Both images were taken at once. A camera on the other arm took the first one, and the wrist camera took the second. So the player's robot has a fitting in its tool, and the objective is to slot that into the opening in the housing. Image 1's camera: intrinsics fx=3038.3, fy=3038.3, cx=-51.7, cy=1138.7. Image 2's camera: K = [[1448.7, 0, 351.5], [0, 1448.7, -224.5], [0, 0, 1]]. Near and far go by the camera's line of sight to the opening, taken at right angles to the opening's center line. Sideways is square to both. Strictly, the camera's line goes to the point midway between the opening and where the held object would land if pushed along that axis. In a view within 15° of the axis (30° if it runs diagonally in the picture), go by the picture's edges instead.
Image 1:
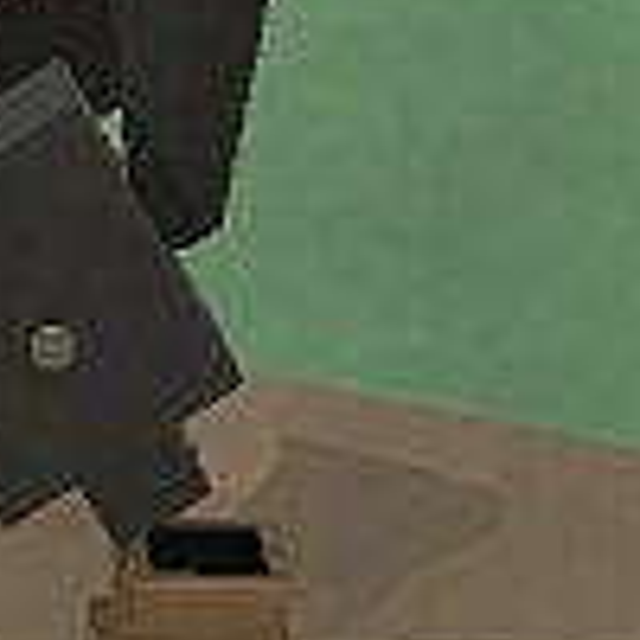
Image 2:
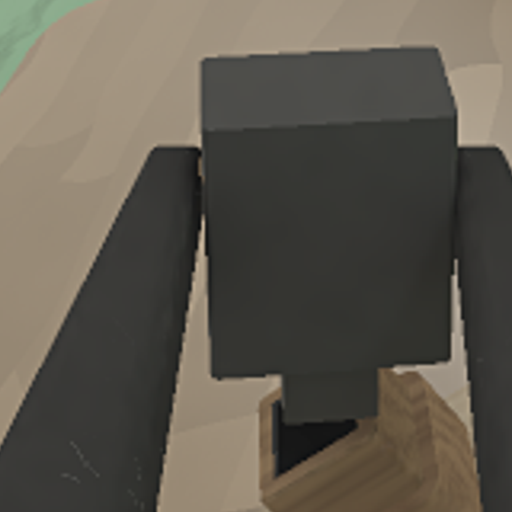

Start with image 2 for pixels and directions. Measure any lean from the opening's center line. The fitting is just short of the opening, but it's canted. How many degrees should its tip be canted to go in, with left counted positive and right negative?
-31°

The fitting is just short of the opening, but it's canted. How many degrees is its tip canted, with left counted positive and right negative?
+31°

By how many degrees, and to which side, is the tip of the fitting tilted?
31° to the left

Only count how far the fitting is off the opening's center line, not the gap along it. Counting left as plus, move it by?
3.1 mm

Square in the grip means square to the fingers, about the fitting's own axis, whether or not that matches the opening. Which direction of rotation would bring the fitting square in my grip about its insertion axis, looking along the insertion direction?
Clockwise

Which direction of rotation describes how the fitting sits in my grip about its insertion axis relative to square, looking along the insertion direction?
Counterclockwise

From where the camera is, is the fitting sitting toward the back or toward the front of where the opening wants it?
front

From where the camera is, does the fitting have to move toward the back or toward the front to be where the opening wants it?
back
